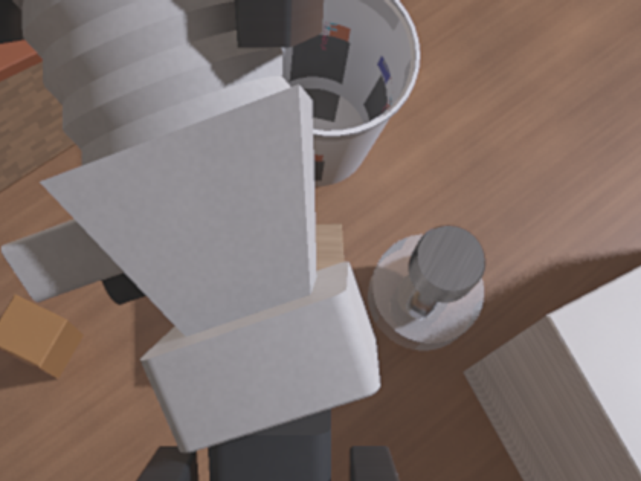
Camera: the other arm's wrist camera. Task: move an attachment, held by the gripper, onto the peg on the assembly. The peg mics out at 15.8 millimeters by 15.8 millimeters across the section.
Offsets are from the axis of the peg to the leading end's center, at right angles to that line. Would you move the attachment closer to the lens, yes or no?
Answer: No

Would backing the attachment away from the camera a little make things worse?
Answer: No

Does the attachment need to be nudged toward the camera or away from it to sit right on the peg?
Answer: Away from it

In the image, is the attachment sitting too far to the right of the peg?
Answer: Yes

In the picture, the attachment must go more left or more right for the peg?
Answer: More left

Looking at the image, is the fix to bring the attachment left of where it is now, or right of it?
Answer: The fix is to bring it left.

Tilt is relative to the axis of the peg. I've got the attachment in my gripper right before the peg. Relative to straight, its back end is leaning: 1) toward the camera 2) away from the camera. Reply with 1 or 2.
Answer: 2

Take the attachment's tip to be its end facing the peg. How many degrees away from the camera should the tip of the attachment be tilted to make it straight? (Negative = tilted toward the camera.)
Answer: 2°

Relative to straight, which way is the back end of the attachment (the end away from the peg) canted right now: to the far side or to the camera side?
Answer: Far side

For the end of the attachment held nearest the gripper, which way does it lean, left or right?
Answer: left
